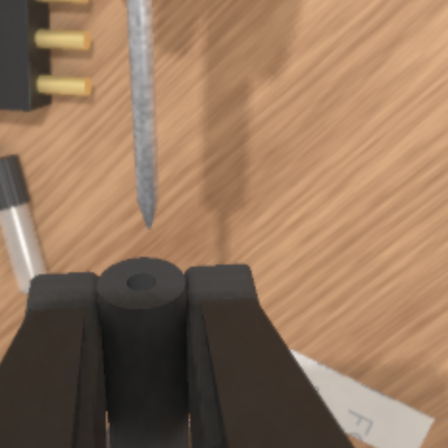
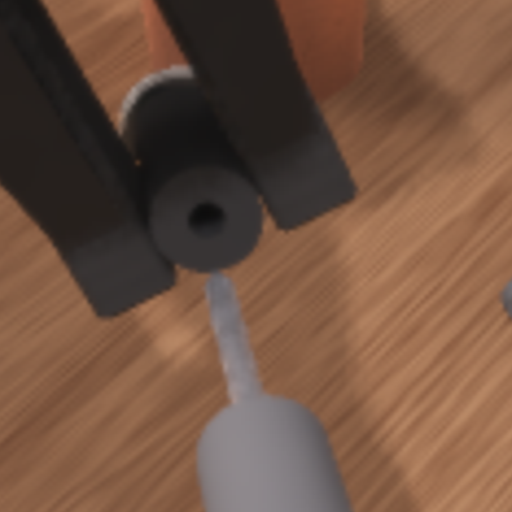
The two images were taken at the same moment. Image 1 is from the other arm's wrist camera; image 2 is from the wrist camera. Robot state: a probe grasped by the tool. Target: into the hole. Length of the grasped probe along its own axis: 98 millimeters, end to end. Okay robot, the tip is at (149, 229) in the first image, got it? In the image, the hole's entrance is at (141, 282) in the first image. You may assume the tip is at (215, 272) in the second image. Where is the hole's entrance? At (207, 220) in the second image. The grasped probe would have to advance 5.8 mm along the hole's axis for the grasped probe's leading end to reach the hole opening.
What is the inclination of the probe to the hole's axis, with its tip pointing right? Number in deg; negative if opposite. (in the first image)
0
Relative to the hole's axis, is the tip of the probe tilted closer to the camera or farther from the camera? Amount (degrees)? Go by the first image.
0°
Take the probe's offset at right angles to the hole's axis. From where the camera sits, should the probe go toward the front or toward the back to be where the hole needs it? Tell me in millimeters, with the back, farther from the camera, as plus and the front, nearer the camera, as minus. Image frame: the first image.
-2.9 mm
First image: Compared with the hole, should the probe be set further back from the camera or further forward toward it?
Further forward
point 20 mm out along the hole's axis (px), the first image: (134, 136)
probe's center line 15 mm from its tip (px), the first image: (144, 118)
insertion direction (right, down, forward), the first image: [0.00, 0.87, 0.49]
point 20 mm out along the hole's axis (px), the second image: (228, 299)
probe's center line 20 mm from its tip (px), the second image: (237, 358)
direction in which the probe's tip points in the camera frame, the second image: [-0.23, -0.44, 0.87]
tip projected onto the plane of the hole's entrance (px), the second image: (209, 250)
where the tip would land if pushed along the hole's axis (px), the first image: (150, 268)
